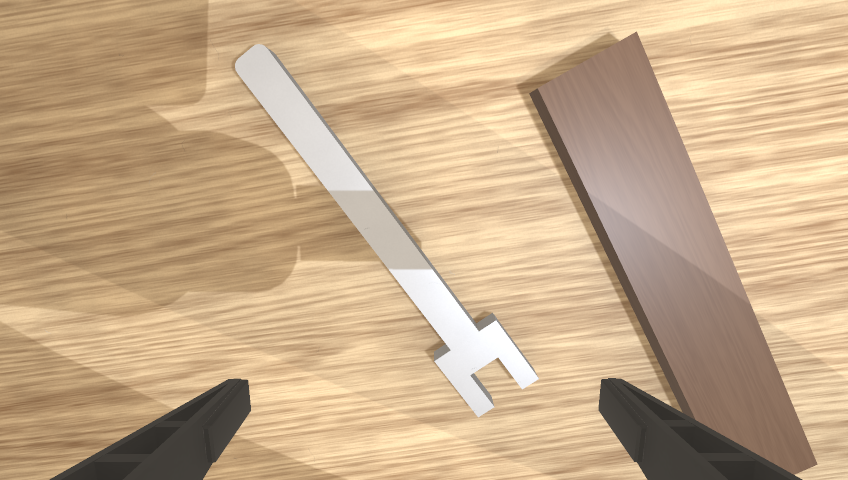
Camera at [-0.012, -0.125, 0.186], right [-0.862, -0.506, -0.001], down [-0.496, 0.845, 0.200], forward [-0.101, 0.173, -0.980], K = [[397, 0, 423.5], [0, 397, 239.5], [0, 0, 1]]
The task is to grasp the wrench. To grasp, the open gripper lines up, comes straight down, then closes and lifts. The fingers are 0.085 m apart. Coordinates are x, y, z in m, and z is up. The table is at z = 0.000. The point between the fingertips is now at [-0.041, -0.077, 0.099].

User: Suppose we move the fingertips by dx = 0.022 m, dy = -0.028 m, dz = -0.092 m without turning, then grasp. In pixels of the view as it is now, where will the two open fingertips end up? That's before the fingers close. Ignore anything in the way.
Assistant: [318, 206] and [506, 206]

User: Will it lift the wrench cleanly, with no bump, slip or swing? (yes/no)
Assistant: no

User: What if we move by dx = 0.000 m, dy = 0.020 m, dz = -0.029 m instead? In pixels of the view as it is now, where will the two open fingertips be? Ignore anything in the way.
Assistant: [261, 392] and [524, 391]

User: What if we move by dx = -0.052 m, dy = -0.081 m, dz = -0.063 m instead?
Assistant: [538, 192] and [764, 191]

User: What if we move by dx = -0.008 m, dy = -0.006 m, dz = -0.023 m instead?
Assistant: [316, 345] and [599, 344]
